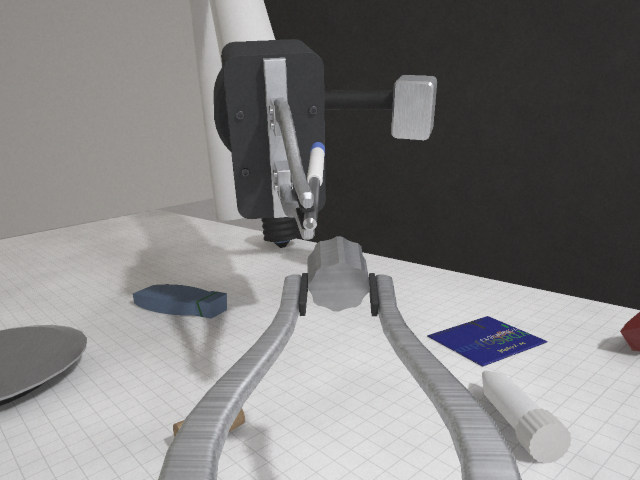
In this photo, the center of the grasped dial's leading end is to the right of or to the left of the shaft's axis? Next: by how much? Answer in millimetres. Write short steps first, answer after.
Leading end at [336, 260], shaft at [309, 225]
Gap along the axis ≈ 24.6 mm
Pushed straight on, it lands at [336, 228]
Its miss has a component of 27.1 px to the right
Scale that way ≈ 2.53 px/mm
Offset = 27.1 / 2.53 = 10.7 mm
Final answer: right, 10.7 mm

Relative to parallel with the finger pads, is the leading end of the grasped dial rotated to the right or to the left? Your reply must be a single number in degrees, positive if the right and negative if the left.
-3
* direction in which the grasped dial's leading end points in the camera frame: [-0.02, -0.55, 0.83]
